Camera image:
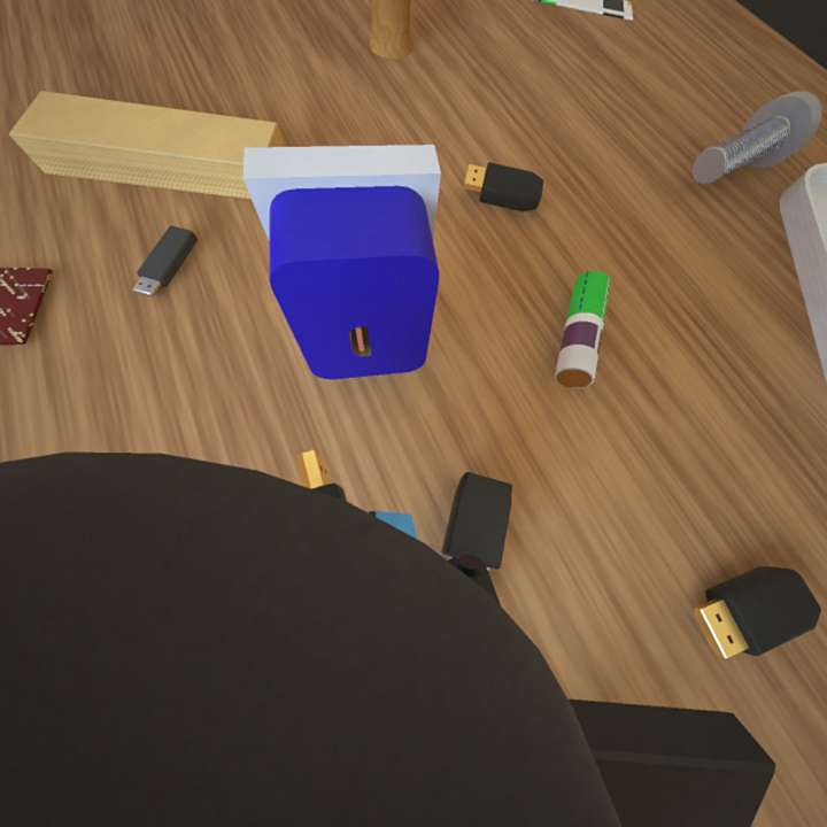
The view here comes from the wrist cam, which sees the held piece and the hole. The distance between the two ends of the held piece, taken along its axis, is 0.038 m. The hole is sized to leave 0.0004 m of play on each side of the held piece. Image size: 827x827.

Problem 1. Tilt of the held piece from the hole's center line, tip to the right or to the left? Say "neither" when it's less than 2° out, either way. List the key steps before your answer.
Tip at (310, 456)
10 mm back along its center line: (320, 495)
If it were straight, that would be at (312, 496)
The difference has a component of 8.2 px to the right
At about 4.29 px/mm, that's 8.2 / 4.29 = 1.9 mm
Its tail end leans asin(1.9 / 10) = 11° that way, so its tip points to the left
So: Left
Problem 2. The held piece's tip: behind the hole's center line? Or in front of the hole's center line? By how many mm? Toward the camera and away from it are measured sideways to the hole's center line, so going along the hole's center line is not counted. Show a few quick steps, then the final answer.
Tip at (310, 456), hole at (360, 342)
Gap along the axis ≈ 30.8 mm
Pushed straight in, it lands at (306, 351)
Its miss has a component of 7.5 px away from the viewer
Scale that way ≈ 1.97 px/mm
Offset = 7.5 / 1.97 = 3.8 mm
So: 3.8 mm behind
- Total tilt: 12°
